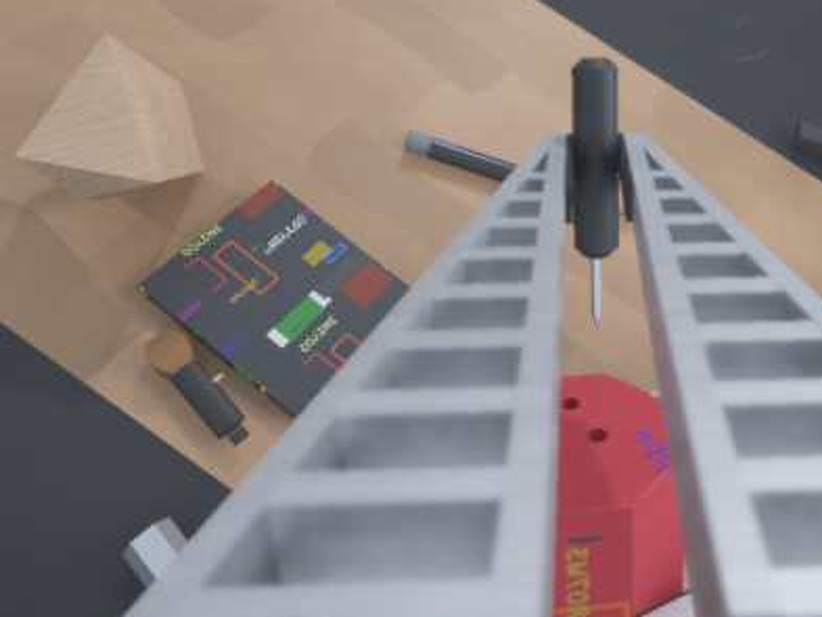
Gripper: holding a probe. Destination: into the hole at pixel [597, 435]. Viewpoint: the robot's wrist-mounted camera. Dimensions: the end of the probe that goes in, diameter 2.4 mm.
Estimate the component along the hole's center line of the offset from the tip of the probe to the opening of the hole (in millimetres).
19.3 mm
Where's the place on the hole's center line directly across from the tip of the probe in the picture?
(596, 351)
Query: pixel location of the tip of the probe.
(597, 328)
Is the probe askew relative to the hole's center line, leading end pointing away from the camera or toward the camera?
toward
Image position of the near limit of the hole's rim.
(597, 442)
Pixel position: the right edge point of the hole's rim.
(608, 435)
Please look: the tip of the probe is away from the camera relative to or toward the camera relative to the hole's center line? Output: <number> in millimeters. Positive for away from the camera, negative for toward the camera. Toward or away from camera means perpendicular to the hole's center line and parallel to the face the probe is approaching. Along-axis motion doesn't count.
9.3
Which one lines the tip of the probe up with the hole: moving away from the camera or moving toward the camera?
toward
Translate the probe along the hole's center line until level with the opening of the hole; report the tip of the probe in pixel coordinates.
(597, 407)
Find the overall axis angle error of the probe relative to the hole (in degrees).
6 degrees
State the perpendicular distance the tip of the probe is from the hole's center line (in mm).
9.3 mm
